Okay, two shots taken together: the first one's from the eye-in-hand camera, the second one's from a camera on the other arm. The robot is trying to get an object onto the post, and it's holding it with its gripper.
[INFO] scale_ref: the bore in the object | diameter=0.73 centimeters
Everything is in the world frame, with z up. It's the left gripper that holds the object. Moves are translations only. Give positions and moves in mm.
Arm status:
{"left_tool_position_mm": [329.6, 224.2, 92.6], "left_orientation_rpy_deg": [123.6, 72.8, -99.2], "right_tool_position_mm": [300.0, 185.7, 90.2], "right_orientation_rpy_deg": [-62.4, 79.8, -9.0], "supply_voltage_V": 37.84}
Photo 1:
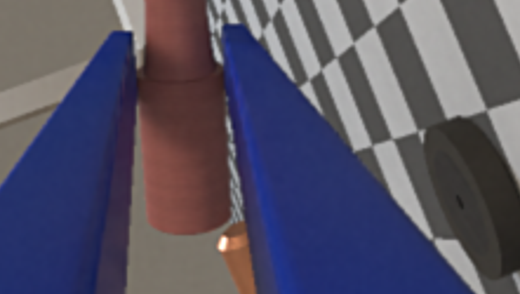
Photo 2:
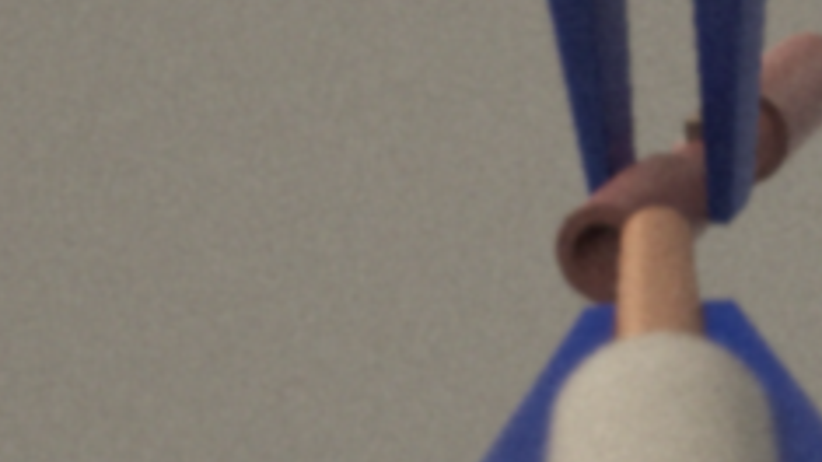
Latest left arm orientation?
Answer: [123.6, 72.8, -99.2]
